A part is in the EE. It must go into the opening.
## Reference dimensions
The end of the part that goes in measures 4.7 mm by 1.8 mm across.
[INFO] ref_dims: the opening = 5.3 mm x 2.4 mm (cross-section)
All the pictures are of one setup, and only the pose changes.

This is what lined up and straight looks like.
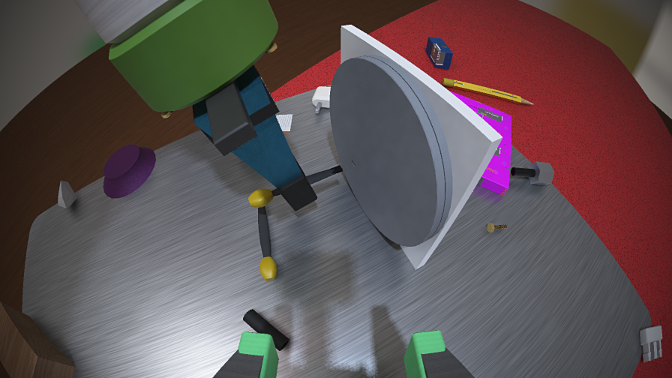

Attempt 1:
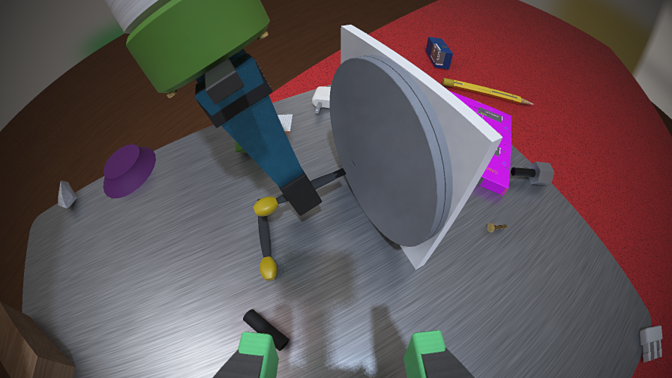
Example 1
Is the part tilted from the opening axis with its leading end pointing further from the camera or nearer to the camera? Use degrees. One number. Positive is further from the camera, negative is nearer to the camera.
-1
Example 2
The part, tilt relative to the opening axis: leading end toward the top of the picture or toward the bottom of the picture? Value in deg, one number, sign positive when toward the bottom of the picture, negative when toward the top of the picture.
-4
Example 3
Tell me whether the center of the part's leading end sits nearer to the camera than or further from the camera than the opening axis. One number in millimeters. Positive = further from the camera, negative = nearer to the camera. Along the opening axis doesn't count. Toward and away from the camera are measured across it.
-1
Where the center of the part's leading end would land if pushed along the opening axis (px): (355,167)
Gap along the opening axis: 8 mm

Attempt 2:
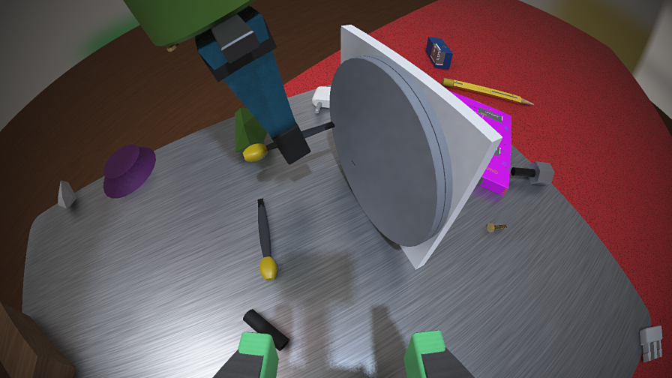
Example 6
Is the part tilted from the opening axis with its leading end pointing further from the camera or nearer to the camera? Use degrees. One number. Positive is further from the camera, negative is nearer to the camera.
2
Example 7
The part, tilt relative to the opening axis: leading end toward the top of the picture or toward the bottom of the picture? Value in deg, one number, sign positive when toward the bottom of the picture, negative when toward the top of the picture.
-2
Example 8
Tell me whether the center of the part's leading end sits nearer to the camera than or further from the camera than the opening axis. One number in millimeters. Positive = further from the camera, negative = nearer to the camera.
5
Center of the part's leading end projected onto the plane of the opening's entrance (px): (337,123)
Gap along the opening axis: 3 mm

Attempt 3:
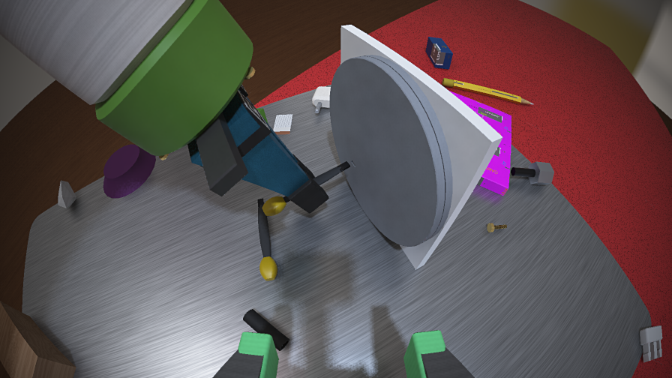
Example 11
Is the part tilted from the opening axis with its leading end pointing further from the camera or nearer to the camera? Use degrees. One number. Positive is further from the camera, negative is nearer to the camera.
-5
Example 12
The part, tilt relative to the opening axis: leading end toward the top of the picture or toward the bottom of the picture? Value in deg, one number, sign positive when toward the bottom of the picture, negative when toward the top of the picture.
-9
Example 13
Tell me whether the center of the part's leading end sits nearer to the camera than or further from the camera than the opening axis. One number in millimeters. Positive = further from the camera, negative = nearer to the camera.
-1
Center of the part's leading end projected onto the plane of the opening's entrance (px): (353,162)
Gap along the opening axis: 4 mm

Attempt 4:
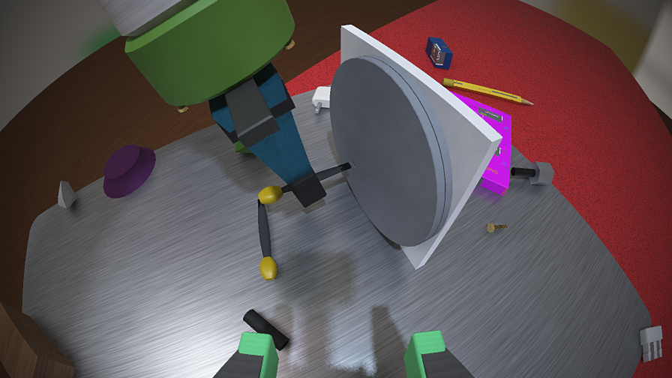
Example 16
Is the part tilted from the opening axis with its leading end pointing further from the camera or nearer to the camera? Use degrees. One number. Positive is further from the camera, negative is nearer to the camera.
0
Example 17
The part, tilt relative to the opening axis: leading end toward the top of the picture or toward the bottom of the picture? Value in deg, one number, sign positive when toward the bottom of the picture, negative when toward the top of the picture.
0
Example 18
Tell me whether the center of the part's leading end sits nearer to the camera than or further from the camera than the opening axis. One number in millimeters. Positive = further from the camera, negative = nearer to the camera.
0
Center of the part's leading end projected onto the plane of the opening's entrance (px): (353,163)
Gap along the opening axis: 3 mm
